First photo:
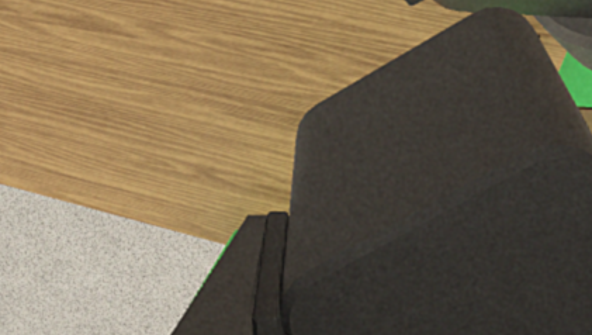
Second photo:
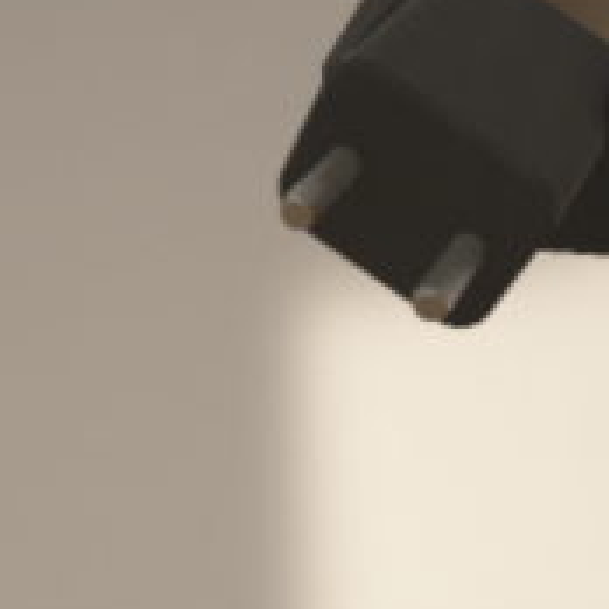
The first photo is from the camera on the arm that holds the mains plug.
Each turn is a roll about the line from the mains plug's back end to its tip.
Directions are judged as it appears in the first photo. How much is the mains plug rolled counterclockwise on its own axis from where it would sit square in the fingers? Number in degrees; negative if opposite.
31
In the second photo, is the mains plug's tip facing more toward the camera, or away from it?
Toward
